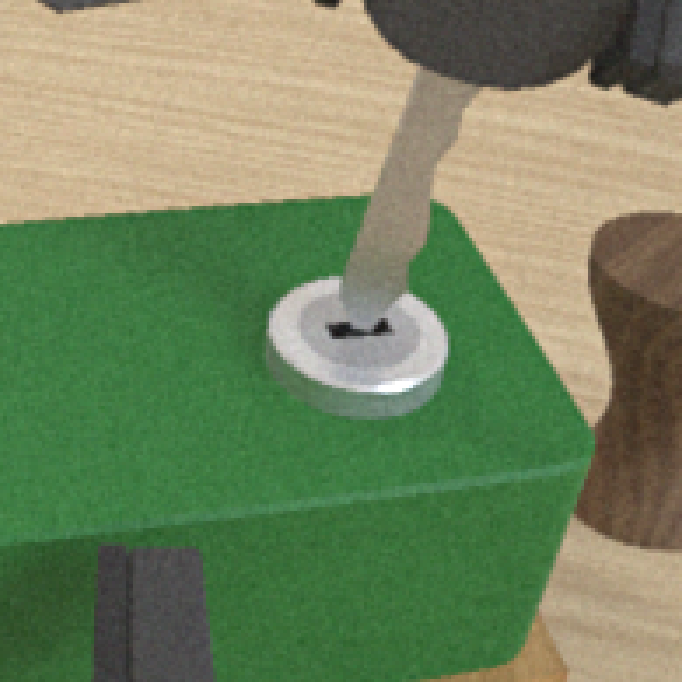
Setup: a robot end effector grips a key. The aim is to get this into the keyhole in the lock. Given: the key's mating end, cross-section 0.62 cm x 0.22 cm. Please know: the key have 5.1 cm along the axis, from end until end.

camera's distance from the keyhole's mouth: 13.3 cm
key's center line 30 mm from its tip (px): (463, 55)
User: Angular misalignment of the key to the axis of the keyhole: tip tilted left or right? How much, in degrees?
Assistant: left, 10°
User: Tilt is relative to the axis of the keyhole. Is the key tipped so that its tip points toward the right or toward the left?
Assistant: Its tip points toward the left.
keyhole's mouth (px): (359, 329)
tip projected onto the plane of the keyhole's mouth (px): (359, 334)
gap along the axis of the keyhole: 1.5 mm
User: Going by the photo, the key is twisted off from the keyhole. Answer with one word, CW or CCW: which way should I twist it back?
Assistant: CCW
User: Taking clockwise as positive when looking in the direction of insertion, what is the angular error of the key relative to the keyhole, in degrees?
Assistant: 19°
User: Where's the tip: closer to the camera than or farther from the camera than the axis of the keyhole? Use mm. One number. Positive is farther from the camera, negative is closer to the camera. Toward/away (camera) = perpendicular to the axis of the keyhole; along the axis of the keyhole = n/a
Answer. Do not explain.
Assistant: -0.8
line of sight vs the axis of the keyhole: 53°
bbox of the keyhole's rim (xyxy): [324, 318, 394, 340]
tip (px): (361, 322)
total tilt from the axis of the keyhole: 10°
